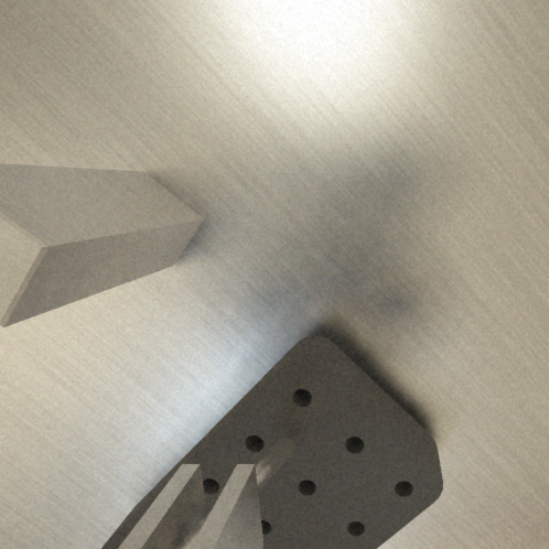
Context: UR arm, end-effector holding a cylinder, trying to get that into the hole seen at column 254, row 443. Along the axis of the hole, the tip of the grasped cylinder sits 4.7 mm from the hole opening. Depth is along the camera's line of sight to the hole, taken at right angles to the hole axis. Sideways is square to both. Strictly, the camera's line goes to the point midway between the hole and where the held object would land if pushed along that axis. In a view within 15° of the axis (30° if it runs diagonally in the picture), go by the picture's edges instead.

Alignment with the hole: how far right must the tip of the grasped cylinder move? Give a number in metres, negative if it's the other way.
-0.0084

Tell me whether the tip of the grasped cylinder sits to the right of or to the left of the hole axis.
right

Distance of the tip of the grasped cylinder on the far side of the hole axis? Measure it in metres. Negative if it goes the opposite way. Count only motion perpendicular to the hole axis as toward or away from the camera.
-0.0063

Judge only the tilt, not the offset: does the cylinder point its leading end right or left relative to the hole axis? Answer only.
right

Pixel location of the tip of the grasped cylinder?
x=286, y=445

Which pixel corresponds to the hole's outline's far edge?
x=251, y=451

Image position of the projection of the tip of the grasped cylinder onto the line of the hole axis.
x=250, y=451

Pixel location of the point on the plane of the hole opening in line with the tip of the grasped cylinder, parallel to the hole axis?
x=289, y=438
